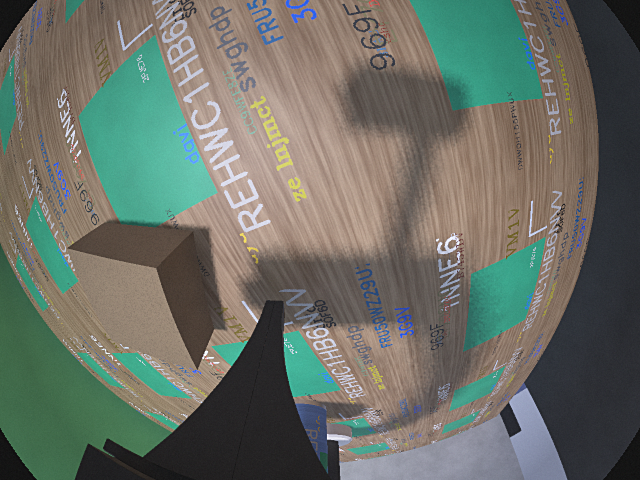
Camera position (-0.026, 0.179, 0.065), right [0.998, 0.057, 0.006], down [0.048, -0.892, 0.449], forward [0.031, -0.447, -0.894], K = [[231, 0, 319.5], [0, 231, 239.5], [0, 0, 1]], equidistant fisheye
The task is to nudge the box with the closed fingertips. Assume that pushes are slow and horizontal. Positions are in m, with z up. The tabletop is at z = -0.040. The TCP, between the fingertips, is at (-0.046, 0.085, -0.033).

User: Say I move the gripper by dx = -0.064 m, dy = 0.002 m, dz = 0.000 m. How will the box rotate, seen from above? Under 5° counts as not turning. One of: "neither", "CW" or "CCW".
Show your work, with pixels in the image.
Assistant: The push goes from (276, 306) to (180, 293).
In the image, it goes mostly left.
The center of mass is at (141, 295). Projected to the push's height, it's at (150, 284).
The push's line passes through the center of mass.
Pushing left, through the center of mass, slides it with almost no turn.
Answer: neither
